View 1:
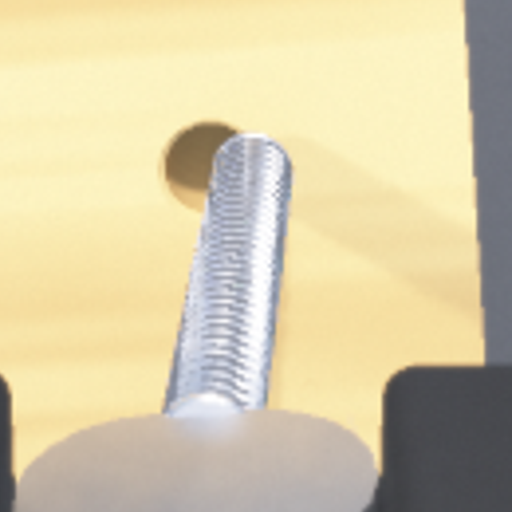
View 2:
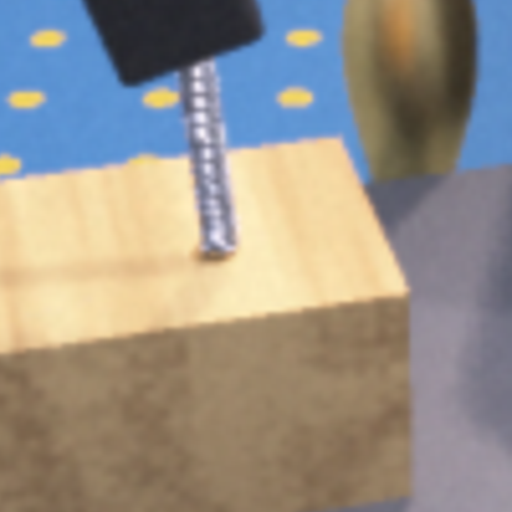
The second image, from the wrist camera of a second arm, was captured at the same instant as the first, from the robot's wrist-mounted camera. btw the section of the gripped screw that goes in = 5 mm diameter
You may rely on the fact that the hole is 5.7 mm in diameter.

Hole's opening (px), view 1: [210, 171]
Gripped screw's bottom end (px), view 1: [253, 168]
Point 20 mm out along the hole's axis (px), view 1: [213, 324]
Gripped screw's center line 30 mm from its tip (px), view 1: [207, 456]
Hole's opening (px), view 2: [211, 250]
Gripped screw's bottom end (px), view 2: [221, 245]
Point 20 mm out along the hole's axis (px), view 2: [200, 110]
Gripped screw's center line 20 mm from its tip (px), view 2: [199, 97]
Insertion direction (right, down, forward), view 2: [0.00, 0.83, 0.55]
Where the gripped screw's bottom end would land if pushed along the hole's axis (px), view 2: [222, 260]
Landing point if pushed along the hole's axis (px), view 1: [252, 154]

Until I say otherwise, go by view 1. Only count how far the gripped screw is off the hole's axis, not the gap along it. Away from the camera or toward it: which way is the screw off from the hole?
toward

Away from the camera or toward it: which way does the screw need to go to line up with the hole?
away

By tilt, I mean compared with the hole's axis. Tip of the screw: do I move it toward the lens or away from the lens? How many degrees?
Away from the lens, 3°

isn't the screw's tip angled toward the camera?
yes

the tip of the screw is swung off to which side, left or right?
right

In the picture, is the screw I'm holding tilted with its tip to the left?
No

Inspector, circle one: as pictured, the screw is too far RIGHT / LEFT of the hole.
Right

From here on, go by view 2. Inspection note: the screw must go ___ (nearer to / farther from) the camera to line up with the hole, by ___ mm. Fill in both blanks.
Farther from, 2 mm

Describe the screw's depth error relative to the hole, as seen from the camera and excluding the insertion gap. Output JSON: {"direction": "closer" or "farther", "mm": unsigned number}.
{"direction": "closer", "mm": 2}
